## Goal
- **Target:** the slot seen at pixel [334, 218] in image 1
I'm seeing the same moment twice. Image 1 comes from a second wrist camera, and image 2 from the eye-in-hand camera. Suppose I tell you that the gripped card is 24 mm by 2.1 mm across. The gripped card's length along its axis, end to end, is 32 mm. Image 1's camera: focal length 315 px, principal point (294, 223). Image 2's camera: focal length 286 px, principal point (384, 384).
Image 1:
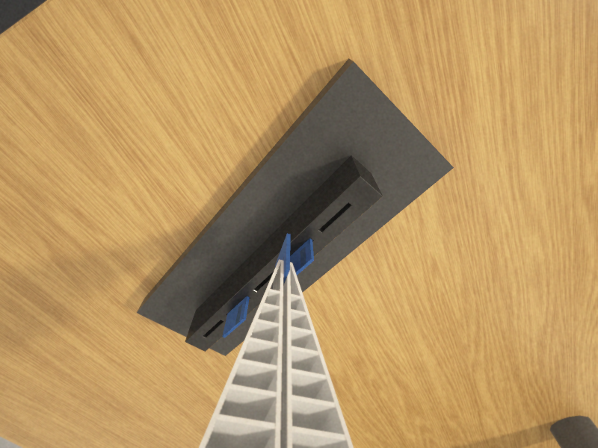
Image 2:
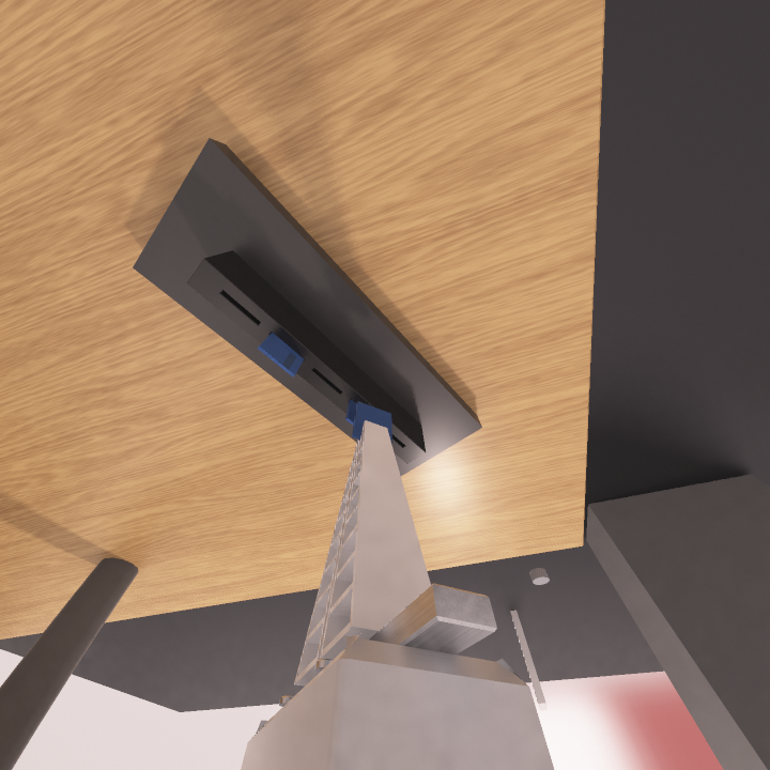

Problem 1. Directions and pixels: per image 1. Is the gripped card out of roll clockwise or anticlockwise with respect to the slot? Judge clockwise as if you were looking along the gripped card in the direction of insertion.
Anticlockwise
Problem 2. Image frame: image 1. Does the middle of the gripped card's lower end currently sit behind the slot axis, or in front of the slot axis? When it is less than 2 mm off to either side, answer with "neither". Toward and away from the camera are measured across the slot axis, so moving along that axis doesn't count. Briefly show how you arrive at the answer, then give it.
Image 1: leading end at (282, 249), slot at (334, 218)
Image 2: leading end at (374, 408), slot at (393, 437)
Let g be the gap along the axis, d the offset away from image 1's camera, and s the offset to the right in image 1
s ≈ -31.9 mm
In image 1 it looks 12.0 mm out along the axis: 0.53 g + 0.84 d + 0.14 s = 12.0
In image 2 it looks -19.1 mm out along the axis: 0.67 g - 0.06 d + 0.74 s = -19.1
Solving: g = 8.0 mm, d = 14.5 mm
Final answer: Behind
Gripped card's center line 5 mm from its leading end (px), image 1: (282, 254)
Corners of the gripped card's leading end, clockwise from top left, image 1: (287, 233), (290, 234), (278, 264), (275, 264)
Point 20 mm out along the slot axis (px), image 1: (338, 237)
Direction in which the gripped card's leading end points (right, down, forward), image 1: [0.00, -0.53, 0.85]
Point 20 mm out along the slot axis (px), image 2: (394, 457)
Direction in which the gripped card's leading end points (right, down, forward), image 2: [0.00, -0.53, 0.85]
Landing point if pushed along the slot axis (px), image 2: (374, 401)
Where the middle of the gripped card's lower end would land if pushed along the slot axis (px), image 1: (283, 241)
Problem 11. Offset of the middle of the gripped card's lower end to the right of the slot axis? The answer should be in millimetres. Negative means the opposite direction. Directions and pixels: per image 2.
-13.6
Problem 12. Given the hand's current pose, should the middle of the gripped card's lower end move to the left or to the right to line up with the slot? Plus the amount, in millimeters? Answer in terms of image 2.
Right, 13.6 mm
